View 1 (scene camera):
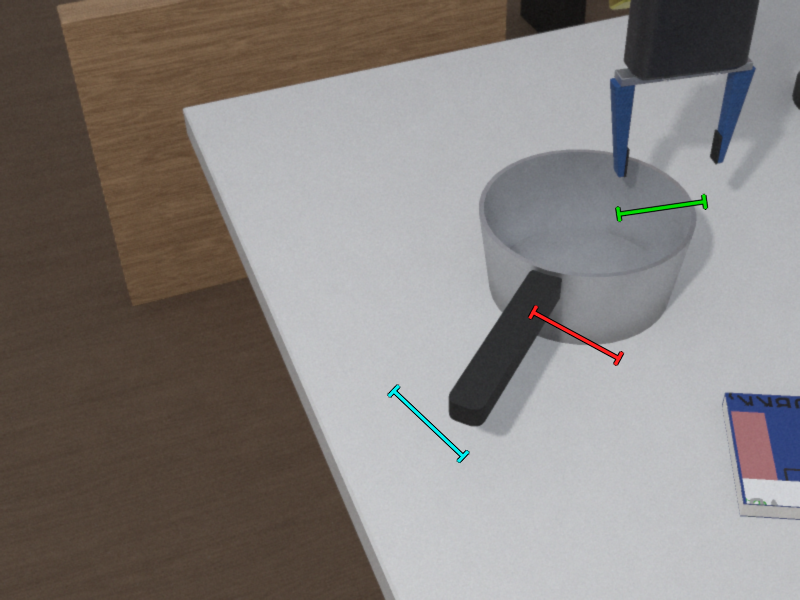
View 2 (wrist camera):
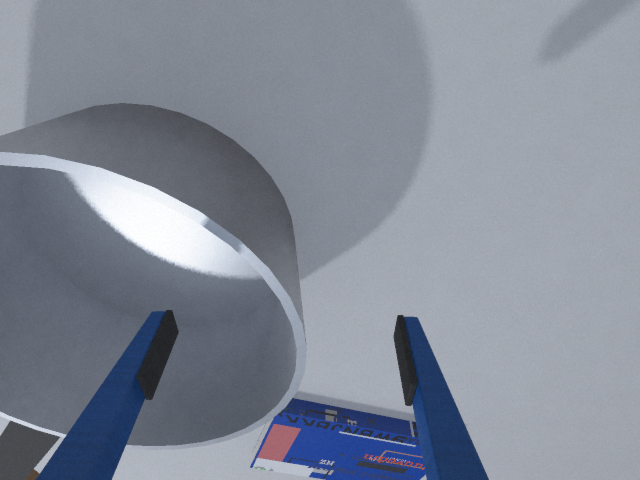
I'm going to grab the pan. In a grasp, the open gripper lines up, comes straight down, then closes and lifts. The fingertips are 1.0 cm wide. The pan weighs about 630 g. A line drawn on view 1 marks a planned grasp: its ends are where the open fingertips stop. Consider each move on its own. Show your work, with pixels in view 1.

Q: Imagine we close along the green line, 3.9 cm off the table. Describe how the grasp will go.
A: Open fingertips: (618, 214) and (704, 201)
Way in: clear.
The fingers overlap it by 2.8 cm from their tips.
Width at the pads: 1.0 cm
Once gripped, the pads press on it about 20° from head-on.
Weight: about 630 g
Center of mass: (577, 262), 7.6 cm horizontally from the middle of where it's gripped
That's more twist than the pads can resist.
Answer: It swings in the fingers, since they grip too far from its center of mass.

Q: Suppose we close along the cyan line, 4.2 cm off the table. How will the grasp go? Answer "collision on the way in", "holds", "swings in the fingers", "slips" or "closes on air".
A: Open fingertips: (393, 390) and (463, 456)
Way in: clear.
Between the pads: nothing. They close 0.4 cm to the side of it.
Answer: closes on air
